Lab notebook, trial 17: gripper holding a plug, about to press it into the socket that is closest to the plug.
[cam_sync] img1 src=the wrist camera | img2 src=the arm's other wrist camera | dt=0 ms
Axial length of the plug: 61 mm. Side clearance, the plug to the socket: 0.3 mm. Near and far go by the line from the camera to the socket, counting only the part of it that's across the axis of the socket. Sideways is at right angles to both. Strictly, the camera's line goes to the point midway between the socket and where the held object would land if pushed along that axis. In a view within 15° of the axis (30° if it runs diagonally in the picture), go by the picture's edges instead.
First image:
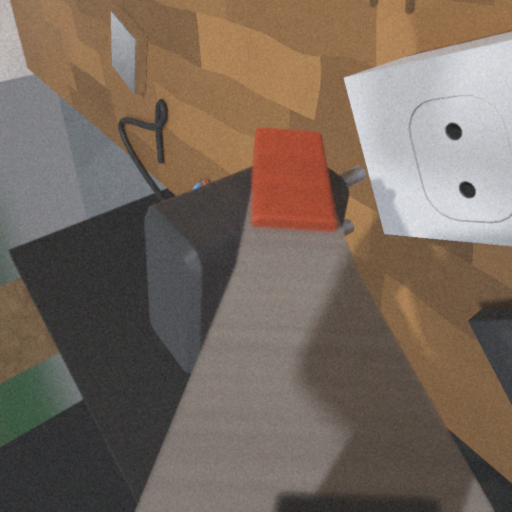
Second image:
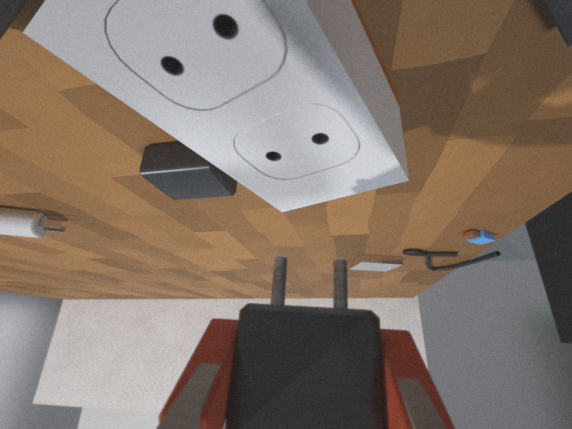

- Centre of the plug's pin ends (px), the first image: (355, 199)
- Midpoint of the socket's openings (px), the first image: (460, 160)
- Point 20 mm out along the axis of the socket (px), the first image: (424, 183)
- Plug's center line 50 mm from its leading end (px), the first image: (209, 275)
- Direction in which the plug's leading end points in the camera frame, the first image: [0.76, -0.28, 0.58]
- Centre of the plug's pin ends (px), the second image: (310, 258)
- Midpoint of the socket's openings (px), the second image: (295, 148)
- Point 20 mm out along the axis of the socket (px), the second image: (292, 199)
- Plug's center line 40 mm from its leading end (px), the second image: (305, 404)
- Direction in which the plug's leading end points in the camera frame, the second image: [0.06, -0.91, 0.41]
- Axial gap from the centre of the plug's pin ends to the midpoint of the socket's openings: 35.1 mm
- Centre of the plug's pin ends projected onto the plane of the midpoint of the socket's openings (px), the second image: (313, 168)
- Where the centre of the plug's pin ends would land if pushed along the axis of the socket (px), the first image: (423, 160)
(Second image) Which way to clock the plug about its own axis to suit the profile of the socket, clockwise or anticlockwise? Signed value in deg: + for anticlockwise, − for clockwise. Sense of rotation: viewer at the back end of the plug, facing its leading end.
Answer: 31
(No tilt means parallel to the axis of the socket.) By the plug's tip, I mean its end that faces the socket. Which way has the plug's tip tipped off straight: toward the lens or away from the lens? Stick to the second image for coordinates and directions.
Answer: Toward the lens, by 2°.
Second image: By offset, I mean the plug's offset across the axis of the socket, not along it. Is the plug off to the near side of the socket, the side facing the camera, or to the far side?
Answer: far
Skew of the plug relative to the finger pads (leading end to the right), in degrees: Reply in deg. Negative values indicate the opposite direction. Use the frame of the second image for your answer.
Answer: 0
